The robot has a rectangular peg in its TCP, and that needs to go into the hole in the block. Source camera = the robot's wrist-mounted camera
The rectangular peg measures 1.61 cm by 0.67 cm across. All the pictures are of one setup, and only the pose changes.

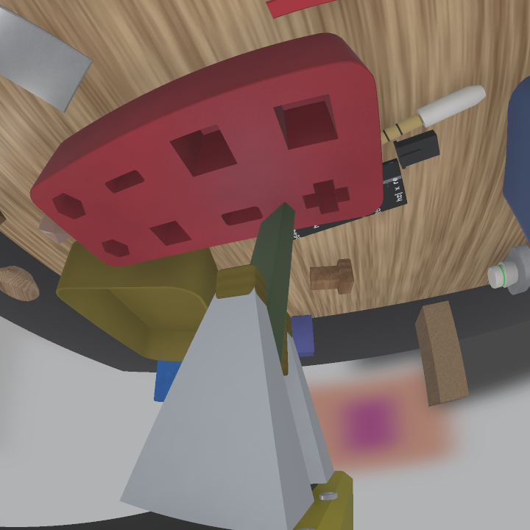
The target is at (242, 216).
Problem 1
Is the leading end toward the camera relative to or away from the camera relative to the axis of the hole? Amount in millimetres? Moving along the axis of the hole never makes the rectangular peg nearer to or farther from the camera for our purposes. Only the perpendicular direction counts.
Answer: 4 mm toward

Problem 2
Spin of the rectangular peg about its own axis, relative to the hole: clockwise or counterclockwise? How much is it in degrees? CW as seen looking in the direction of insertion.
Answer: 31 degrees counterclockwise

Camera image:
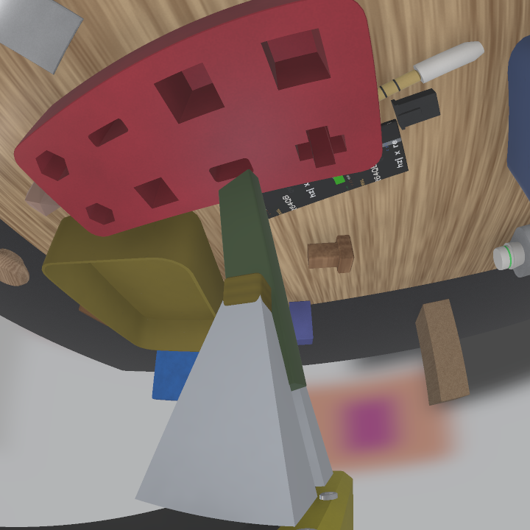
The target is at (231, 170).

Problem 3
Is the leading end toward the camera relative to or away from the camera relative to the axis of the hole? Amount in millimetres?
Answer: 2 mm toward

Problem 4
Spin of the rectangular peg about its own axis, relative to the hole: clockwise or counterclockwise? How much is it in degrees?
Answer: 17 degrees counterclockwise

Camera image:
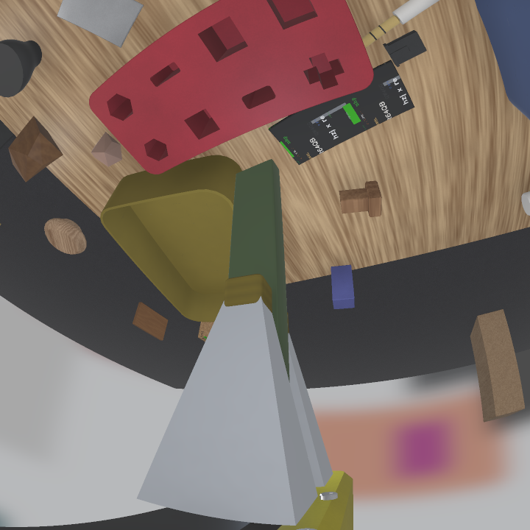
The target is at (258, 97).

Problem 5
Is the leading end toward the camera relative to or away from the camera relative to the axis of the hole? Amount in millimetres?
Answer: 3 mm away

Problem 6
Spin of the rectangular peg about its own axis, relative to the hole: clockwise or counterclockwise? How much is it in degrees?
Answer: 0 degrees

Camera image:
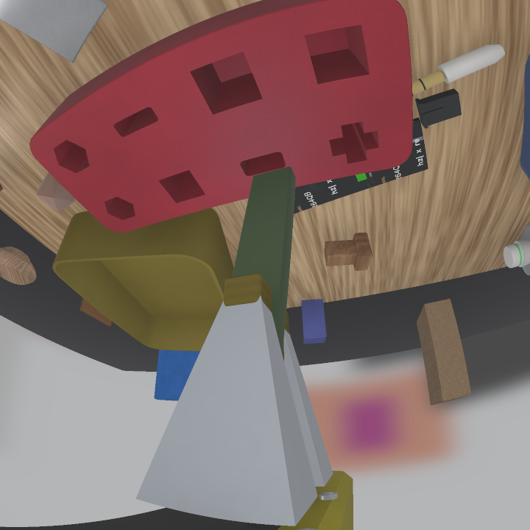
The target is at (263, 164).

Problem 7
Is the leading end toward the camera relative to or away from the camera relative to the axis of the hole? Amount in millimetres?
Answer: 1 mm toward

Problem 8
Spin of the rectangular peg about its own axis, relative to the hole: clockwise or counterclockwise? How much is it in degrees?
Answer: 6 degrees counterclockwise

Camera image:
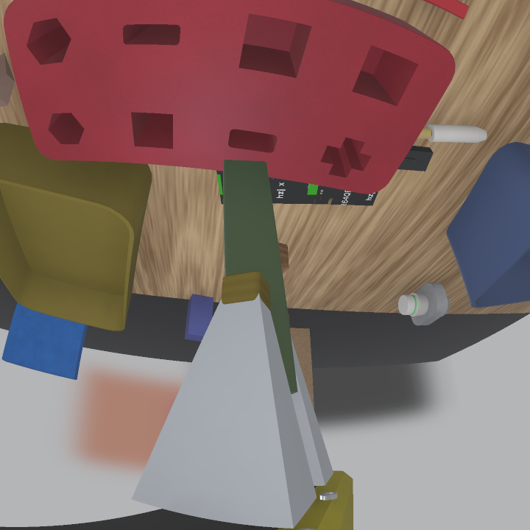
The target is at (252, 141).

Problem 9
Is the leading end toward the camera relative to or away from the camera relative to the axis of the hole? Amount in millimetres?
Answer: 7 mm away

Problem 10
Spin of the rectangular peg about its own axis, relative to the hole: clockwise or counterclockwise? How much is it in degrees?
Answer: 3 degrees counterclockwise
